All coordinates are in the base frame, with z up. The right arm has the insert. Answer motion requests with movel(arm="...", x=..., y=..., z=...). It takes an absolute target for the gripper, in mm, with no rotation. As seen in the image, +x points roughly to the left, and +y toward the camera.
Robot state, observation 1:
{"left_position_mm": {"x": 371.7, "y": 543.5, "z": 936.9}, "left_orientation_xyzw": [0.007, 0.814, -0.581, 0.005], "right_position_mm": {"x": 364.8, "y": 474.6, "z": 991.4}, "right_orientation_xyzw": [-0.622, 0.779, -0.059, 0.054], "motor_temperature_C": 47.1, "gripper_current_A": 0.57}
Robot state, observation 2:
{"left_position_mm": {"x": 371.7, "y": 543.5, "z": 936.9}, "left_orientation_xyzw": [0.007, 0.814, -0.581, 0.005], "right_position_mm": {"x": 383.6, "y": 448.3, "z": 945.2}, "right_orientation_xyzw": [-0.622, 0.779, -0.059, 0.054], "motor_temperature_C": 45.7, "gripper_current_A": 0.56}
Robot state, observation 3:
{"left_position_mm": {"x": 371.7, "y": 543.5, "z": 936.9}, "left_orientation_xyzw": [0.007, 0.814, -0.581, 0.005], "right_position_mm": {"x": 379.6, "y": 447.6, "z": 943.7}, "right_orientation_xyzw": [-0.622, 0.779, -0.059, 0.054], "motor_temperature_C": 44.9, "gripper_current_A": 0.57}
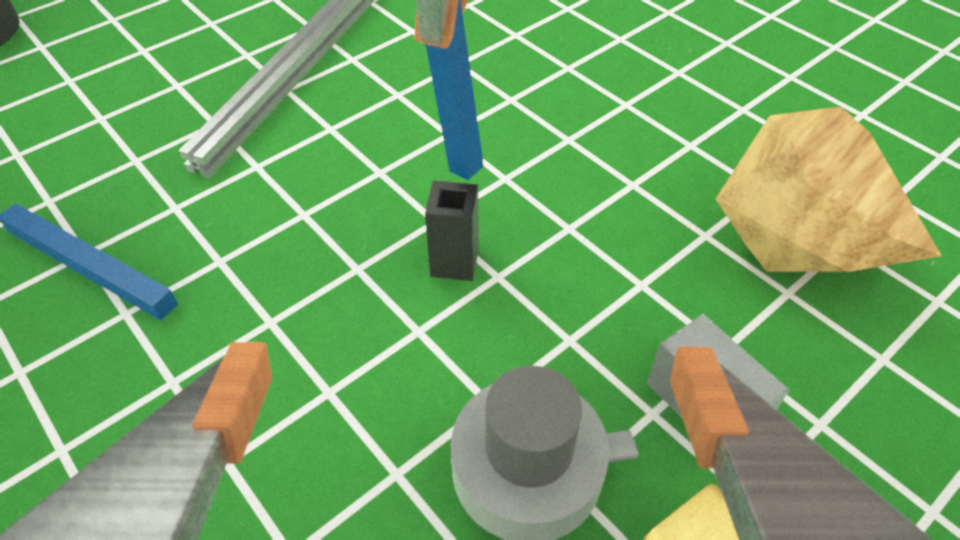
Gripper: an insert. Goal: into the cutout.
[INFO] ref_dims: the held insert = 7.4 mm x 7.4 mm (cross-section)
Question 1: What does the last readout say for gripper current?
0.57 A

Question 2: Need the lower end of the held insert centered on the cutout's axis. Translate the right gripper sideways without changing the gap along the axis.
movel(arm="right", x=384.0, y=455.9, z=943.7)
